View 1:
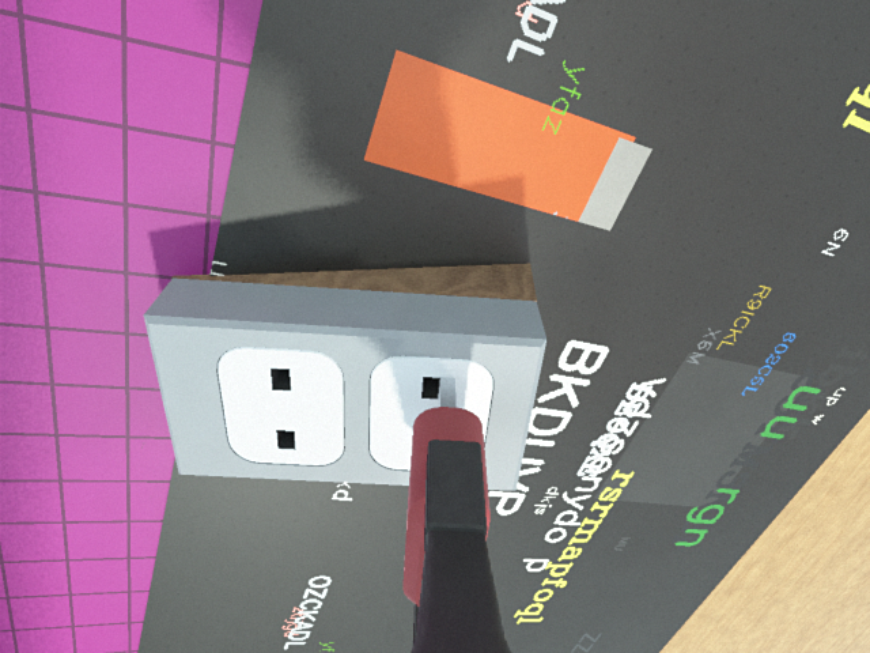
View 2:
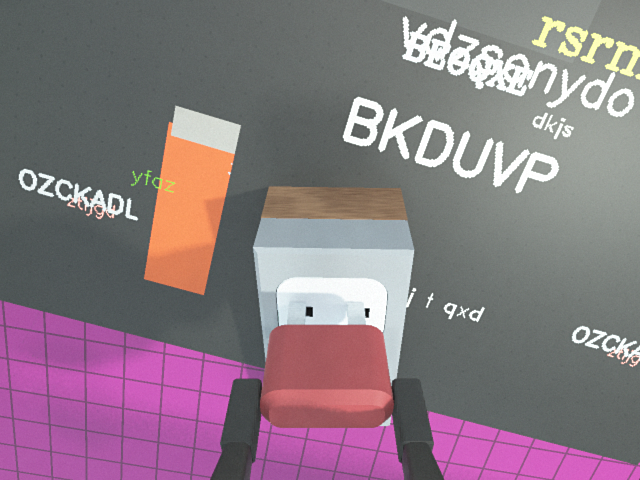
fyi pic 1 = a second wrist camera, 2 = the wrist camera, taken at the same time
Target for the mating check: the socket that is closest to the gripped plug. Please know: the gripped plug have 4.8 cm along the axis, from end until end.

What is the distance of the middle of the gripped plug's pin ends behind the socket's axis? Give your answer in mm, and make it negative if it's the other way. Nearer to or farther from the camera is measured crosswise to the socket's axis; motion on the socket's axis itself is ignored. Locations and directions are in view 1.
-1.7

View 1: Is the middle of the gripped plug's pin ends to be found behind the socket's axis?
no

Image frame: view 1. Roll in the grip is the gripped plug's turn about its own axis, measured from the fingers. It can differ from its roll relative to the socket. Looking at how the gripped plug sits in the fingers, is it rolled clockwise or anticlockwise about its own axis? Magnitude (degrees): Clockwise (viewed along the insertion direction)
0°

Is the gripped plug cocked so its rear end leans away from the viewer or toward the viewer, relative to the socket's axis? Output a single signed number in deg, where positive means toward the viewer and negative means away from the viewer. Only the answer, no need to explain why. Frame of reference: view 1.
-2
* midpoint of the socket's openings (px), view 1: (429, 418)
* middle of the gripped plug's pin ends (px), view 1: (443, 415)
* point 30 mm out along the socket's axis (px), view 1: (427, 502)
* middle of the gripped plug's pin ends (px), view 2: (326, 305)
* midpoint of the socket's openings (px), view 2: (331, 312)
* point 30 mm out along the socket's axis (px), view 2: (329, 375)
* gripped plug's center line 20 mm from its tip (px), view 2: (326, 345)
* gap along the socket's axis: 0.6 mm
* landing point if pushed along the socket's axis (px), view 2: (326, 304)
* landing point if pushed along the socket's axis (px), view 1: (443, 414)

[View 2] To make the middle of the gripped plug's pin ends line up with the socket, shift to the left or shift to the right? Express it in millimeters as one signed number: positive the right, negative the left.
2.0
